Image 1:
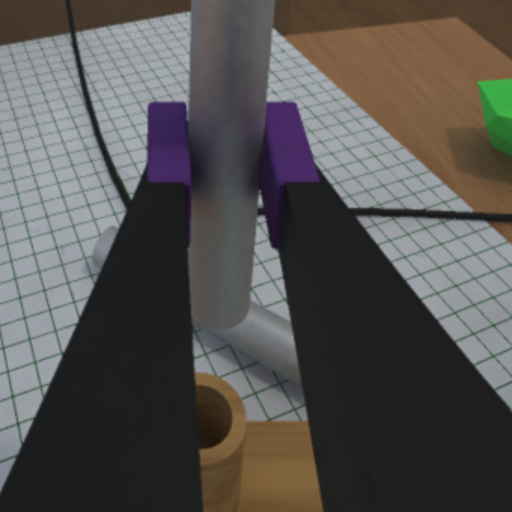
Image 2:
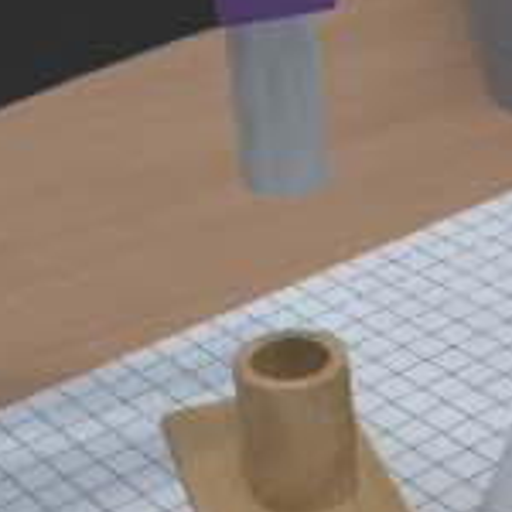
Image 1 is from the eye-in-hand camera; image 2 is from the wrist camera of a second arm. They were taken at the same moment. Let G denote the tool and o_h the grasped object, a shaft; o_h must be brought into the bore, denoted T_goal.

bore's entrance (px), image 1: (200, 415)
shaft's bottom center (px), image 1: (216, 300)
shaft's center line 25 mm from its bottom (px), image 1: (221, 217)
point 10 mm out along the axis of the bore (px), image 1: (201, 389)
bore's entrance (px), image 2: (290, 358)
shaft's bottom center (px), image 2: (283, 177)
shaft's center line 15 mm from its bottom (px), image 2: (274, 95)
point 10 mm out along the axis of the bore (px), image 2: (284, 313)
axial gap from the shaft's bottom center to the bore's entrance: 38.1 mm
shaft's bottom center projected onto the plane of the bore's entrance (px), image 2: (303, 363)
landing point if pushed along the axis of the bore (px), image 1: (211, 407)
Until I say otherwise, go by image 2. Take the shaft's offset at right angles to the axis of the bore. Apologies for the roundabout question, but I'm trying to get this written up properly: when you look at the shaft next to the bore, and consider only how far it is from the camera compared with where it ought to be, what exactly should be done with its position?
Move it farther from the camera
